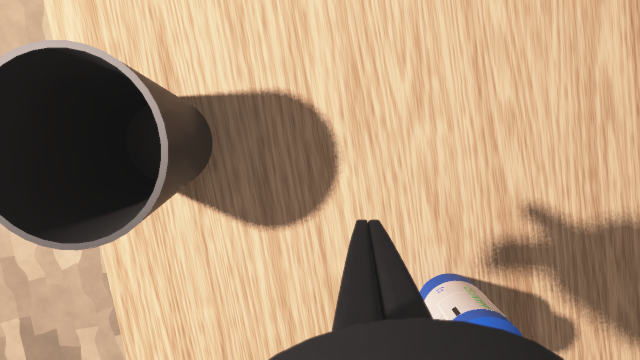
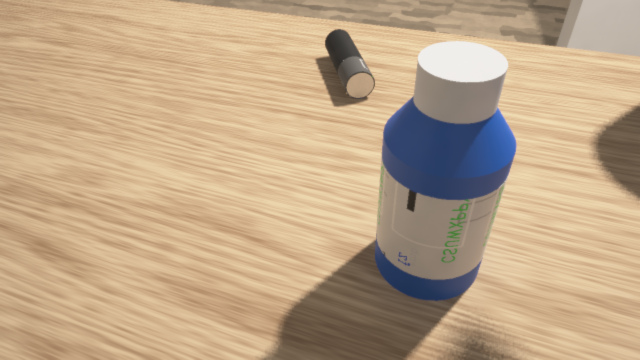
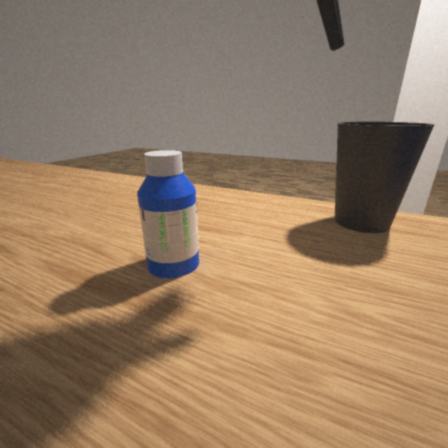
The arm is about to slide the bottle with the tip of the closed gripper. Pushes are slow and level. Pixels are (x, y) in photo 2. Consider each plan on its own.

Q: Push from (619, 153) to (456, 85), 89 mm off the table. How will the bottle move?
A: It starts to tip over.

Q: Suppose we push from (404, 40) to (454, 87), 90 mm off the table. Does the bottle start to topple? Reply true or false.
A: true

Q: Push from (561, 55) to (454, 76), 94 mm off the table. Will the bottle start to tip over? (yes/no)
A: yes

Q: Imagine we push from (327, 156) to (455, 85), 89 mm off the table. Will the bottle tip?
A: Yes.
